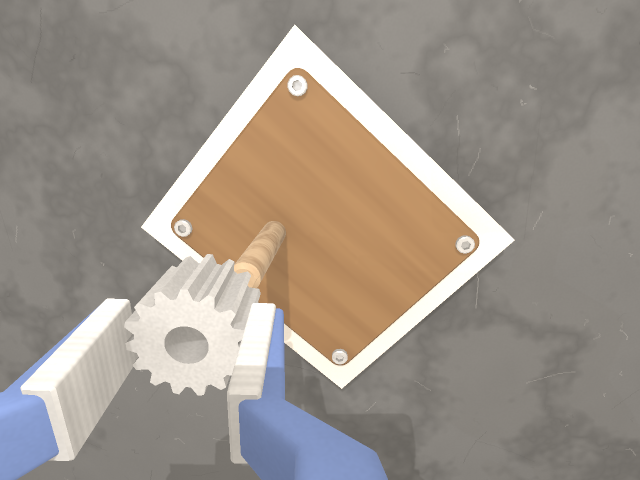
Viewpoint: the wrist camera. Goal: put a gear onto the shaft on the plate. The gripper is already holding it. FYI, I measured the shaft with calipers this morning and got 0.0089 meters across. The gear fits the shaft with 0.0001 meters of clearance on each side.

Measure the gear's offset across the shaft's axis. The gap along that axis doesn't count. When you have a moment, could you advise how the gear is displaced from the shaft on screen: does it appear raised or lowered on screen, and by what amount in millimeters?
Lowered, 2.2 mm

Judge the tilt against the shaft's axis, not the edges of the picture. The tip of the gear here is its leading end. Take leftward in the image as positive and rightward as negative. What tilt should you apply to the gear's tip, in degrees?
-4°

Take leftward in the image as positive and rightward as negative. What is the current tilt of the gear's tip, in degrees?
4°

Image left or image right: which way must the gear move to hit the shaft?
Image right

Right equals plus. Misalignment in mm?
-6.1 mm

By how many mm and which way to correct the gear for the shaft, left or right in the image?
6.1 mm right

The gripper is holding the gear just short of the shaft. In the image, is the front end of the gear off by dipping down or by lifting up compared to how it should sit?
up

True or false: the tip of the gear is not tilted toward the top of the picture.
False
